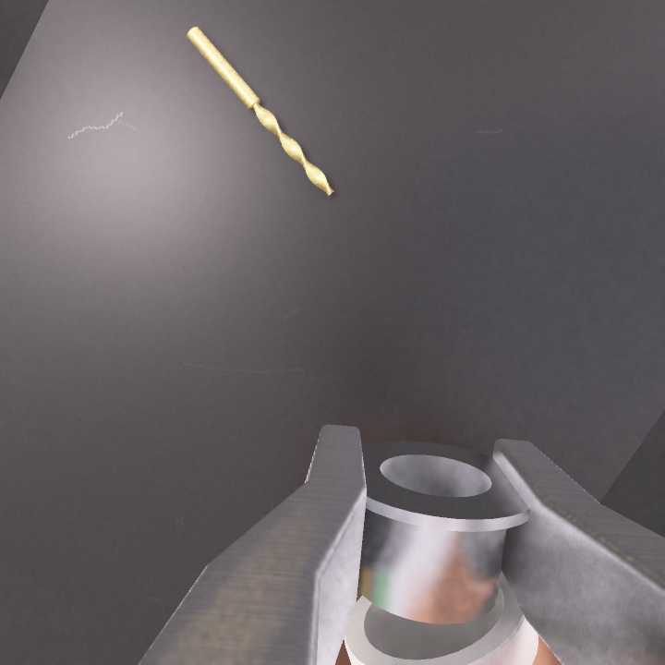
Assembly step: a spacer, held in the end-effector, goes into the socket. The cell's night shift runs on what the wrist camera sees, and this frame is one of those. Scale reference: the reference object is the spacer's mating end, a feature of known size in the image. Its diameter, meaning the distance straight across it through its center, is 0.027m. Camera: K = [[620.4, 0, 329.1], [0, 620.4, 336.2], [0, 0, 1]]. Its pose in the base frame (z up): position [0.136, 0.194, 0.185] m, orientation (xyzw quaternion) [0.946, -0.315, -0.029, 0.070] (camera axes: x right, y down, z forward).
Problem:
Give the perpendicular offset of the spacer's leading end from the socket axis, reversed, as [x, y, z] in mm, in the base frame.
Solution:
[0.0, 0.0, -1.2]
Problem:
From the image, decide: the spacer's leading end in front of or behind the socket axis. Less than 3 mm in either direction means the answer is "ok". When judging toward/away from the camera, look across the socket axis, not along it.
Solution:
ok
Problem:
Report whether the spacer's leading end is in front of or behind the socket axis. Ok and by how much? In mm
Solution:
1 mm in front
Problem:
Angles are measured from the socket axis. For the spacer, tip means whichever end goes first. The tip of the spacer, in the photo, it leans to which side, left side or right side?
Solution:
left
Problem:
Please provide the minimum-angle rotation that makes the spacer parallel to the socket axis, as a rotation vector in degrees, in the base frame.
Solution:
[0, 0, 22]
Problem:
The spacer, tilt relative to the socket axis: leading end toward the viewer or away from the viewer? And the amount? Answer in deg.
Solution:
1° away
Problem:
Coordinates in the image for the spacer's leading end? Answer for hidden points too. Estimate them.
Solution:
(423,579)
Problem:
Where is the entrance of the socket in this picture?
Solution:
(432,608)
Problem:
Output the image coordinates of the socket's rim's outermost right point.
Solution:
(501,588)
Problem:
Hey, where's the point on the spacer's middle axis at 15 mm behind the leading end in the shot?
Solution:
(431,503)
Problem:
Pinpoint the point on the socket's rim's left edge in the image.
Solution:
(364,628)
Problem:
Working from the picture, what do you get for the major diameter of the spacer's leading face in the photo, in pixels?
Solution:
148
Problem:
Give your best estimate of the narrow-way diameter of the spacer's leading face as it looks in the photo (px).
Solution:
75
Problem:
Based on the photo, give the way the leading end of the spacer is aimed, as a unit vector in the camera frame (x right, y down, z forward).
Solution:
[-0.08, 0.98, 0.15]
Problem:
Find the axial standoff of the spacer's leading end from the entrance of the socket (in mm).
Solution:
7
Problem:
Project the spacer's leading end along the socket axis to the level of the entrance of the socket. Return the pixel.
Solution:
(433,612)
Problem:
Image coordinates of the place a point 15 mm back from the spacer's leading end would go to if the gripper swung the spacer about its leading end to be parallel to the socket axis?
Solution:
(400,506)
